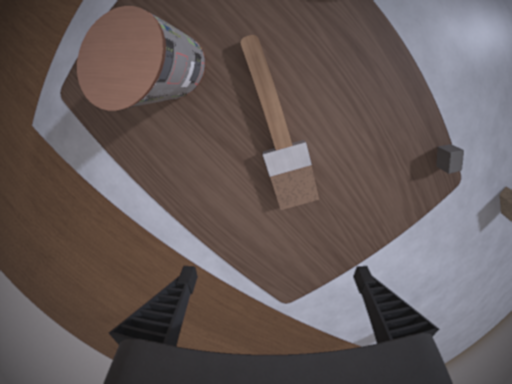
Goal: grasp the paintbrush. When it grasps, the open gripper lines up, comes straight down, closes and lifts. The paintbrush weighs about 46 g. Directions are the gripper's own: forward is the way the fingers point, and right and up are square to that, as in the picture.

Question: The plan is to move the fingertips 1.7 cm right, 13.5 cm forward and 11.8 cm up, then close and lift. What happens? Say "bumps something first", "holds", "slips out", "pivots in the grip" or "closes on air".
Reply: holds

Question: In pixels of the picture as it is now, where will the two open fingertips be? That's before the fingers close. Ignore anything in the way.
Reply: (238, 81) and (340, 85)

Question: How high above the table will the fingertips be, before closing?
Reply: 0.8 cm
